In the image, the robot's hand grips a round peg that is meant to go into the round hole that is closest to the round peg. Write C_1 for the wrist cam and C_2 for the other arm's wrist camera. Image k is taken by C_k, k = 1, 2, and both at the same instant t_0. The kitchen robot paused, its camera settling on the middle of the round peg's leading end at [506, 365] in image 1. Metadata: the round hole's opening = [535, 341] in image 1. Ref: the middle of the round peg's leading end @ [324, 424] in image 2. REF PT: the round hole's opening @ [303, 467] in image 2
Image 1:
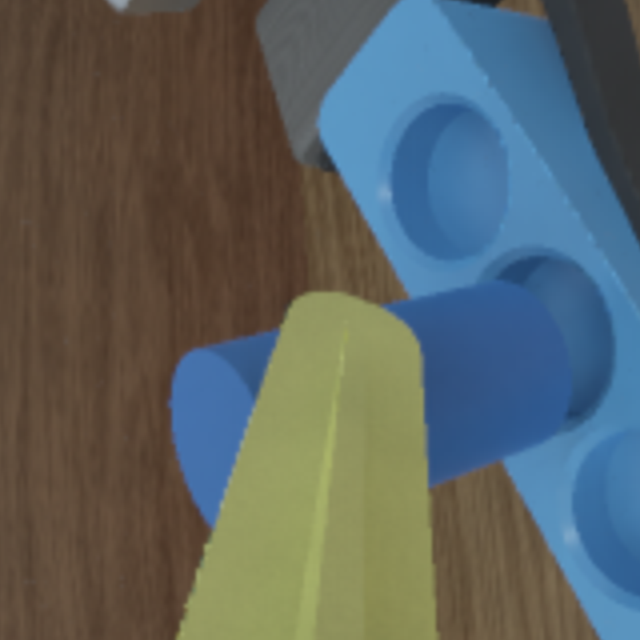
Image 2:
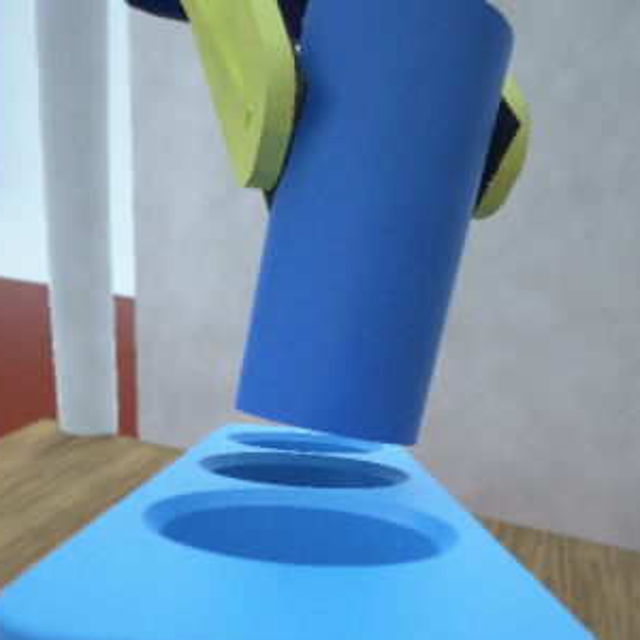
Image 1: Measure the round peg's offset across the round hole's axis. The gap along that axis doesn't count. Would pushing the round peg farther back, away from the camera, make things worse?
Yes
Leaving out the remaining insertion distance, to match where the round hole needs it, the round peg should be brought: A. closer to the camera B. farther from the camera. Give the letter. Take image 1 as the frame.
A
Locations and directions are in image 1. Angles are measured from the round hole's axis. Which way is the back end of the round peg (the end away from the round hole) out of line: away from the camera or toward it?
Away from the camera
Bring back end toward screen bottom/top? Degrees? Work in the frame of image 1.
Toward screen top, 3°
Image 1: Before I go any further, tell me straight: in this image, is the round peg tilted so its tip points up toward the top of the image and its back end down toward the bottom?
Yes
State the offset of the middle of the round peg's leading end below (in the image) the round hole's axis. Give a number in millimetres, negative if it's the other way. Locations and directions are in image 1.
+3.2
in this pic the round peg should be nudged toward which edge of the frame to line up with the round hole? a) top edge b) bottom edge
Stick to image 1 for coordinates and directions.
a
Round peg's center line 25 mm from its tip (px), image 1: [403, 396]
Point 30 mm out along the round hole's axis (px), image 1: [427, 363]
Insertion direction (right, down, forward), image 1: [0.67, -0.20, 0.71]
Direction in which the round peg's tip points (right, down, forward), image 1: [0.74, -0.26, 0.62]
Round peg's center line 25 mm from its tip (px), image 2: [356, 275]
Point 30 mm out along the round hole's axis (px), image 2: [316, 285]
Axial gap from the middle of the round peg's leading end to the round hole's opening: 7.5 mm
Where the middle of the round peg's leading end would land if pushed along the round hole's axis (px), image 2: [321, 467]
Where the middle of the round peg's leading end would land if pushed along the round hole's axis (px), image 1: [531, 359]
